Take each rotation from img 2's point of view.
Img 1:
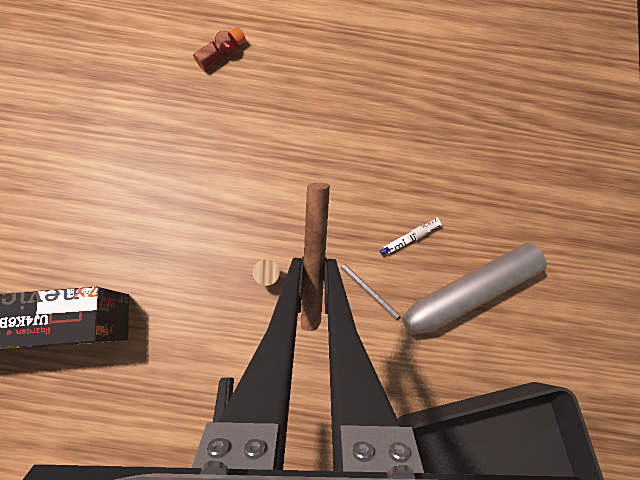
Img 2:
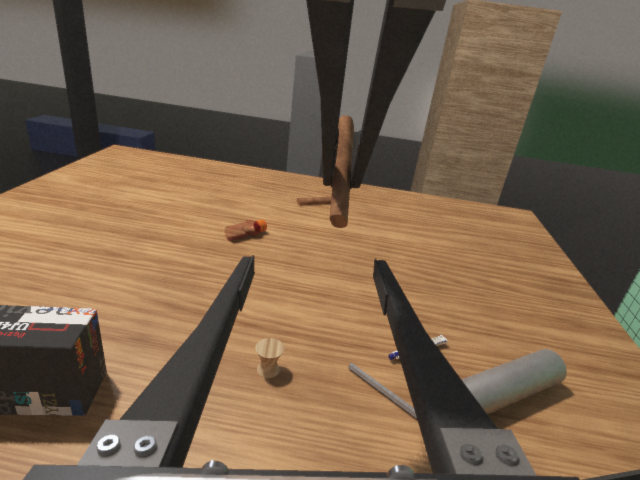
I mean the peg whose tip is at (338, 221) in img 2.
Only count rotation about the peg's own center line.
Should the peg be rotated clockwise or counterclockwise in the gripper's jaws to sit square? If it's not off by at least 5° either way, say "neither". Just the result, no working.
Clockwise
